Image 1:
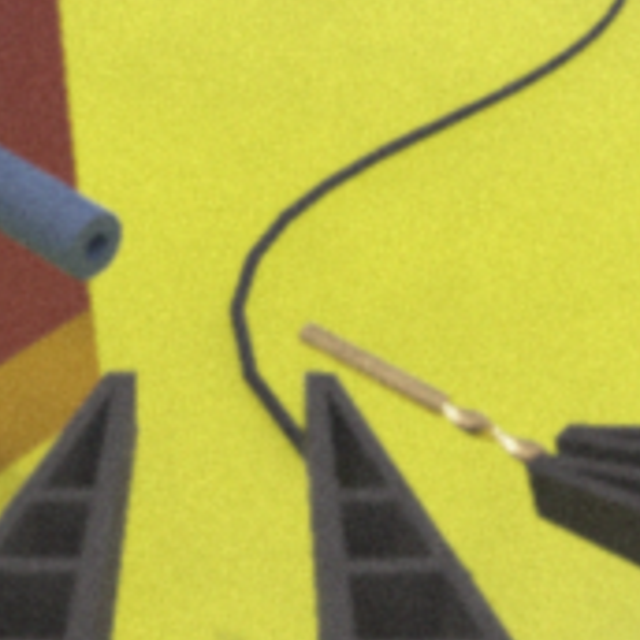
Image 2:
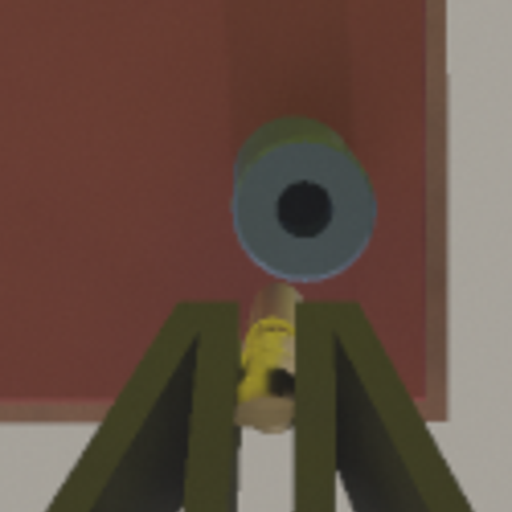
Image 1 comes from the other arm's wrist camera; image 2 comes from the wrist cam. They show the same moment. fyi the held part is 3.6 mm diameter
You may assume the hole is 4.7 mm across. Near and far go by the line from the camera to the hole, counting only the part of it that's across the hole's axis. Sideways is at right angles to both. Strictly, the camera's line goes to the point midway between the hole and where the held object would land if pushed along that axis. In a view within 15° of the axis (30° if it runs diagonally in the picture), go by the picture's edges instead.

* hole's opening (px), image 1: (96, 246)
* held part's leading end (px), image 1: (304, 332)
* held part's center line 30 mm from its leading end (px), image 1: (481, 427)
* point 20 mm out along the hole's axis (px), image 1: (187, 301)
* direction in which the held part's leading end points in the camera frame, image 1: [-0.74, -0.37, 0.56]
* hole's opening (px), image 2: (304, 209)
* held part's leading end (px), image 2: (278, 308)
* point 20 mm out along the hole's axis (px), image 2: (310, 227)
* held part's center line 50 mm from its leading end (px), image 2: (265, 402)
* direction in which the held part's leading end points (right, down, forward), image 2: [0.00, 0.03, 1.00]
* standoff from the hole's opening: 40.7 mm
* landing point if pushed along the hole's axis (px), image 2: (271, 259)
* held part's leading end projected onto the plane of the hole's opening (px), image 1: (107, 217)

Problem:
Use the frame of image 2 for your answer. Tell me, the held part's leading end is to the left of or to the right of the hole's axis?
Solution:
left

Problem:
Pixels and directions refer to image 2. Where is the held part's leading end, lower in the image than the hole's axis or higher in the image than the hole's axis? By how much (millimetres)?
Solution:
lower, 4.1 mm
